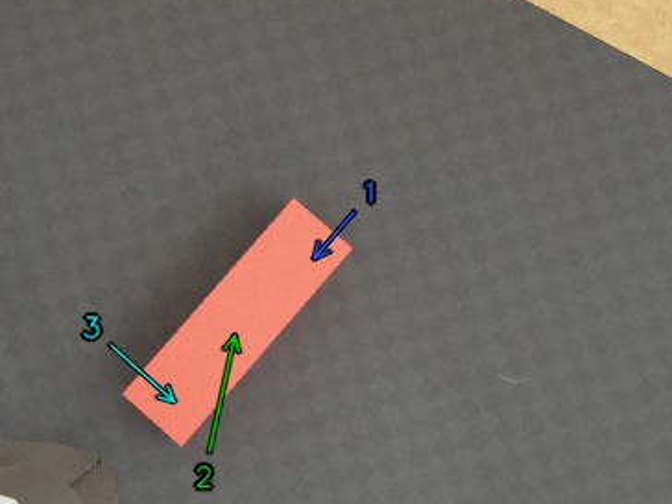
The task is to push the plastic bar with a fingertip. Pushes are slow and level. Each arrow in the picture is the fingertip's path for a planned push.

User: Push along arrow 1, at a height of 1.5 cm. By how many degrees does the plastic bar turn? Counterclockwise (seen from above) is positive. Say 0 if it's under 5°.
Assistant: 0
